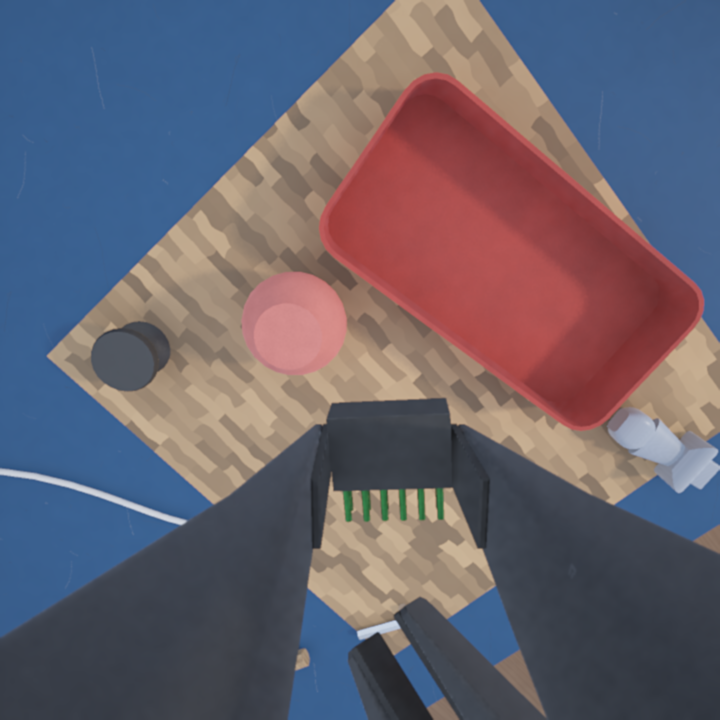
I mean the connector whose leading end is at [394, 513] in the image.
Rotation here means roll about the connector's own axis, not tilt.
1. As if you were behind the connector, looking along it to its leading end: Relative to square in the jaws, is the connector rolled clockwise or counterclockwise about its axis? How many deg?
Clockwise, 4°
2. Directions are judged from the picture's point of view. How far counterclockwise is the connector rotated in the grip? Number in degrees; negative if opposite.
-4
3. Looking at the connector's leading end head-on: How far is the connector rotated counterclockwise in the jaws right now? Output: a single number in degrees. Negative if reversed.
4
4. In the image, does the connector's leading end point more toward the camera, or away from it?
Away
